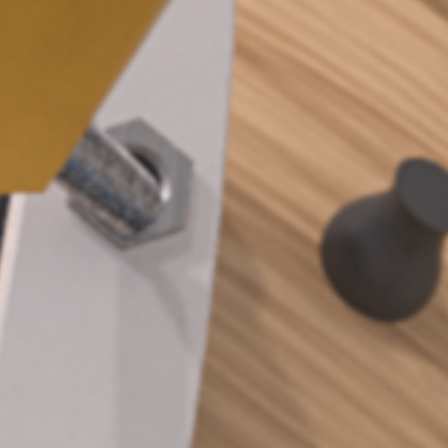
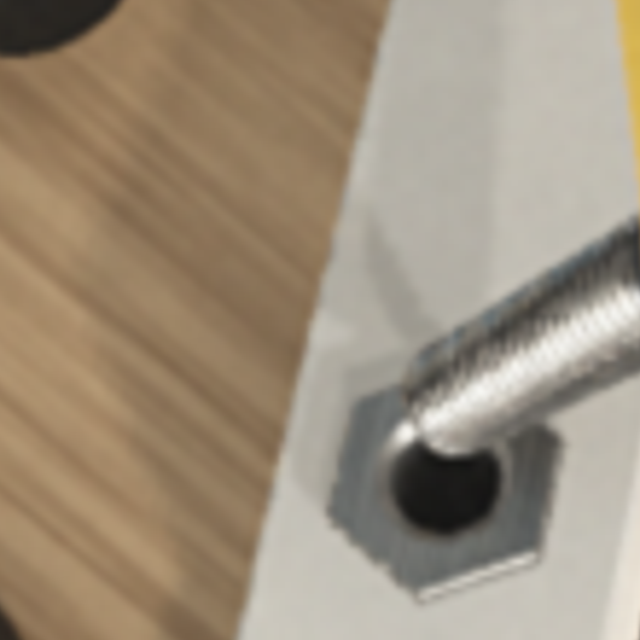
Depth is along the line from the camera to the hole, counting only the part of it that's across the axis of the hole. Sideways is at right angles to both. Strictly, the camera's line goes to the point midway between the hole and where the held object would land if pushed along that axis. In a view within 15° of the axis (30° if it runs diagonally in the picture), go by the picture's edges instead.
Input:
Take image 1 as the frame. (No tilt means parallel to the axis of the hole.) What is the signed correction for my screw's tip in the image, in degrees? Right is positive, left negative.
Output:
-34°
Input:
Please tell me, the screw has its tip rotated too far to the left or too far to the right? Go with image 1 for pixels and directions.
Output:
Too far to the right.
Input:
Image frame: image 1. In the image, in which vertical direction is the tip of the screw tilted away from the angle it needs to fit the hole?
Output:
Down
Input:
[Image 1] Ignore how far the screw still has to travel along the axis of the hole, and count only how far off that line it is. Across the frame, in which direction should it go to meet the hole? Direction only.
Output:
right
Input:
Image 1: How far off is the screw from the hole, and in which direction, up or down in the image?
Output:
5.6 mm down
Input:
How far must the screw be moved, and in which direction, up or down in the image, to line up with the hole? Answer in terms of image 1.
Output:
5.6 mm up
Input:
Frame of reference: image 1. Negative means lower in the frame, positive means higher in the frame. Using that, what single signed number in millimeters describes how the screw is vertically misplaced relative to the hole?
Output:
-5.6 mm
